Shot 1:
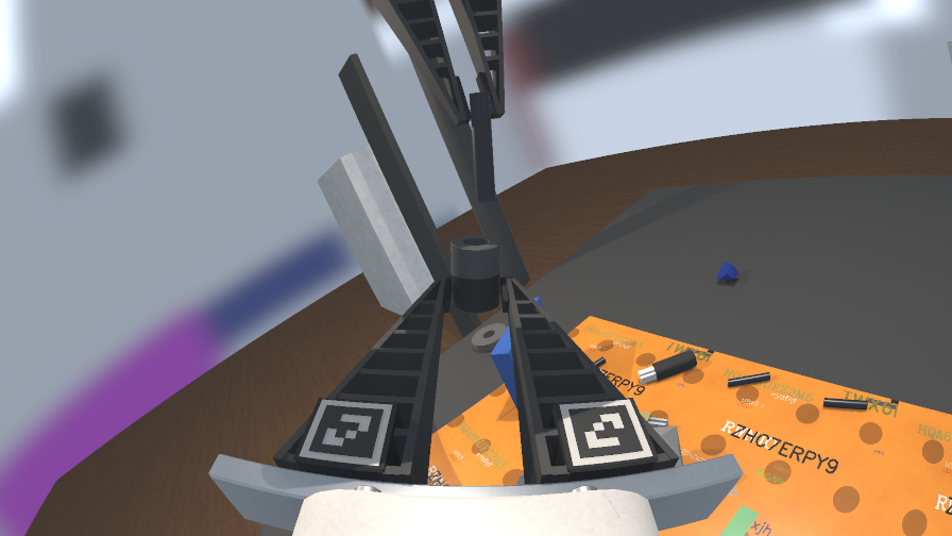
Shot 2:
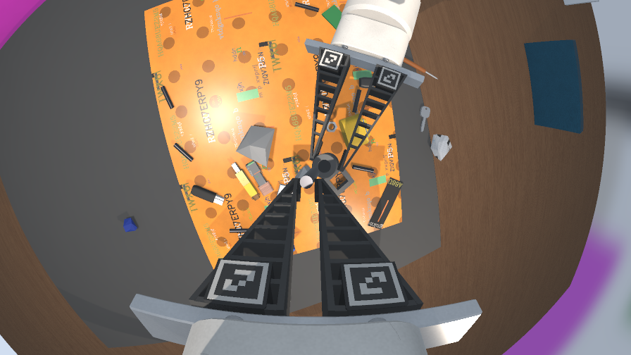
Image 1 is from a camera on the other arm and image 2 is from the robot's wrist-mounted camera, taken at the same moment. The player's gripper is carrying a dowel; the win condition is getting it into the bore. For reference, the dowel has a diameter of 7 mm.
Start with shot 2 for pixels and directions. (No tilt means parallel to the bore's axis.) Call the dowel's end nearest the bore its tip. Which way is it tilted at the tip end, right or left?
left
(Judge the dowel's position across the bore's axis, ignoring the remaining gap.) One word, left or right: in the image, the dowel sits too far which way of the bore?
left
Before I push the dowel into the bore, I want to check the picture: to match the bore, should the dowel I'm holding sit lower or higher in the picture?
higher
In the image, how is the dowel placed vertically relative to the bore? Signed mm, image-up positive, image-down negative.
-2.9 mm
